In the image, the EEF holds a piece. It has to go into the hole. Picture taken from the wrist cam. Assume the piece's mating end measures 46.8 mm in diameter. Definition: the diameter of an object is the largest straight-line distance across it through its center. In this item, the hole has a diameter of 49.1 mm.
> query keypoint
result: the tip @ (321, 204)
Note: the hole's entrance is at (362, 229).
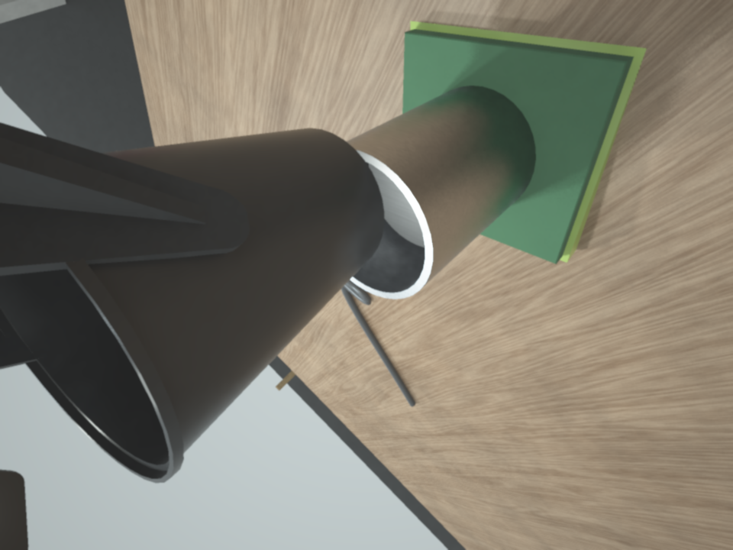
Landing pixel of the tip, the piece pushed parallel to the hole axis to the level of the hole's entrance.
(335, 196)
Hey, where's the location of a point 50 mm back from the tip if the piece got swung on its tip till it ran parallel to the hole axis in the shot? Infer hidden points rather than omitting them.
(181, 286)
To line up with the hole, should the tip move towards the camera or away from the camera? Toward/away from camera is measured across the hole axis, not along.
Towards
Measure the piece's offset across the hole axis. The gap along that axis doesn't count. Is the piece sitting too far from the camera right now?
Yes
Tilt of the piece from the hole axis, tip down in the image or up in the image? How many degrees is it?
Down, 1 deg
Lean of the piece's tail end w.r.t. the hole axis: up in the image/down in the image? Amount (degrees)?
Up, 1 deg
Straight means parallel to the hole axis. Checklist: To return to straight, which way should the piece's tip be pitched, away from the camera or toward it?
The tip should be pitched 12° toward the camera.
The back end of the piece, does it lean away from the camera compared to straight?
No
